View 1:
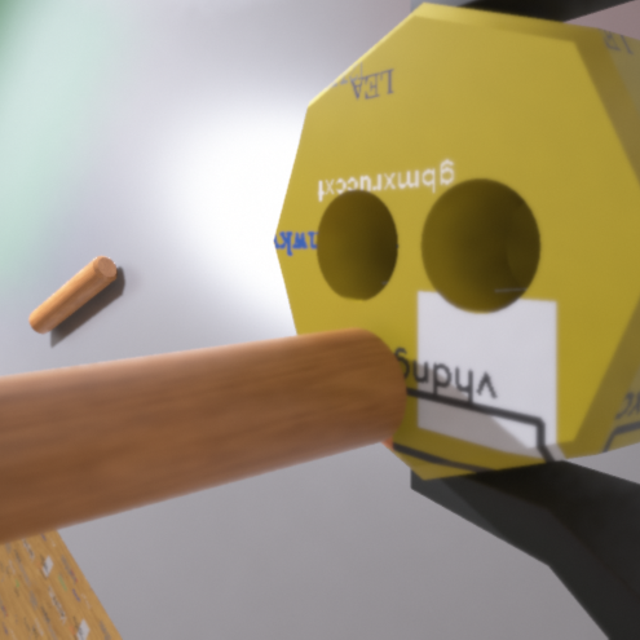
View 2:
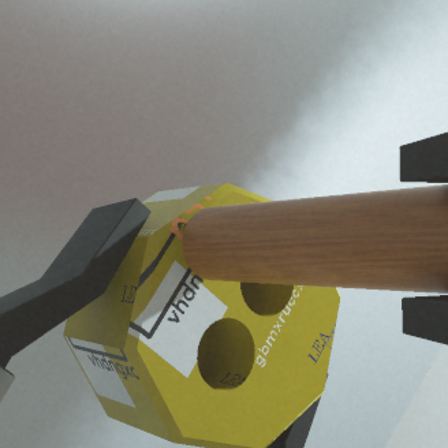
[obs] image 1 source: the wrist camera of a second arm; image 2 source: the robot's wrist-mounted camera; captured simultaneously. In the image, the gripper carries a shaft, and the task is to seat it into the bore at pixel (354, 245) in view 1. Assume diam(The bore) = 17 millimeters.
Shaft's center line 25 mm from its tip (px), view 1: (231, 411)
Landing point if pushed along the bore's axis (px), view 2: (206, 243)
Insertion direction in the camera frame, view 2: [-0.50, 0.01, 0.87]

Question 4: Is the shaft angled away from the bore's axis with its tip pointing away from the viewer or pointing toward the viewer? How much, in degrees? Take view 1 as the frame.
1 degree away
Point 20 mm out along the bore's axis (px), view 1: (247, 245)

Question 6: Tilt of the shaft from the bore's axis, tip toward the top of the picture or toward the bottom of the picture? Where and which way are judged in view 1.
Up

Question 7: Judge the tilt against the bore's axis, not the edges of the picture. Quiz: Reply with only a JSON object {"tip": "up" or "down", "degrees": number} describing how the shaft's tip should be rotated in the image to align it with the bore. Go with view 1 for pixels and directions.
{"tip": "down", "degrees": 2}
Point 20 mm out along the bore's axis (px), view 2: (330, 284)

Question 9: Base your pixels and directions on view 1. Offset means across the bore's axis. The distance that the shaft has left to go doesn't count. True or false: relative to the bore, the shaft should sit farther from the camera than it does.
True

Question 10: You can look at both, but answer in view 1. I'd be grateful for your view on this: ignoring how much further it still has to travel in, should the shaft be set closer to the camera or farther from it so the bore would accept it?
farther
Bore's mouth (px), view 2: (267, 281)
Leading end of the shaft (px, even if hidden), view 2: (208, 243)
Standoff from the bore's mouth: 0.7 mm
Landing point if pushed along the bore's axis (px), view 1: (373, 382)
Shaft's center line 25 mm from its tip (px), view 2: (280, 242)
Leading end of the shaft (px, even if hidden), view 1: (370, 383)

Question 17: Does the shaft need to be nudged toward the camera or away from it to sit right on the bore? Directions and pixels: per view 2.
Away from it

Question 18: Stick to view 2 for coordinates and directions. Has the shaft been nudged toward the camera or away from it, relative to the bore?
Toward it
